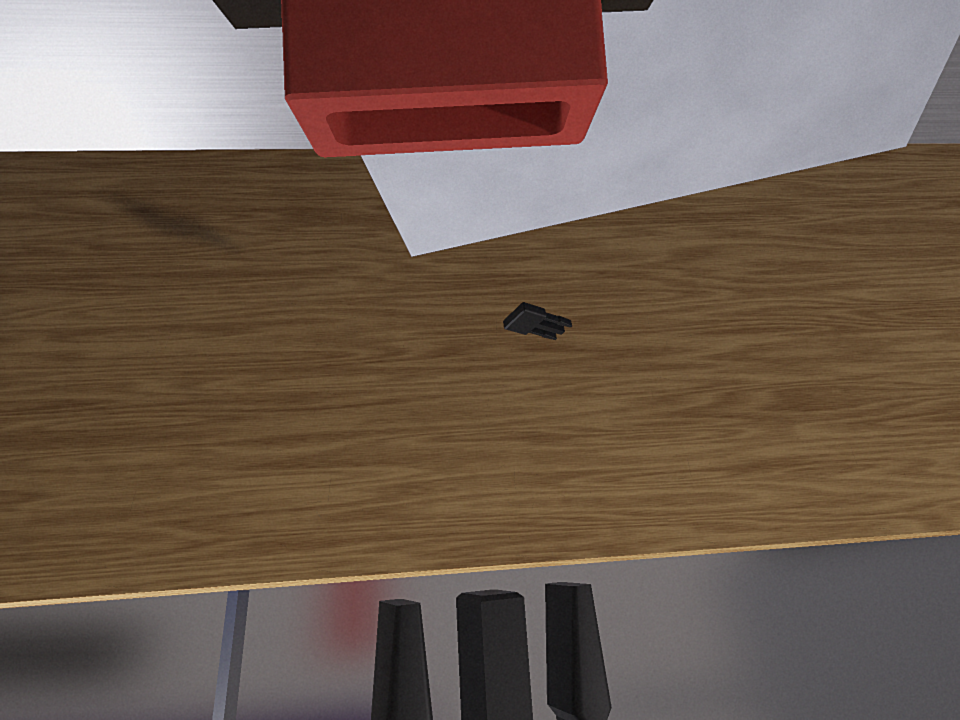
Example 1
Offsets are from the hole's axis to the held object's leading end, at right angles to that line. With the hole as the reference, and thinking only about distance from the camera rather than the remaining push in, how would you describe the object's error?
Further from the camera than the target
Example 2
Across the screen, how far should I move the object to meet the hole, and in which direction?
1.1 mm to the left
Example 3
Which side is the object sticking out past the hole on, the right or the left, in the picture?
right
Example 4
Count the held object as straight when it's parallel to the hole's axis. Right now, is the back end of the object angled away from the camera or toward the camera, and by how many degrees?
Toward the camera, 11 degrees
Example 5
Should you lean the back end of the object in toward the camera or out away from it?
away
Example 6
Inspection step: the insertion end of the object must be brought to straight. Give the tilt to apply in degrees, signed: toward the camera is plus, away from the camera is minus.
11°
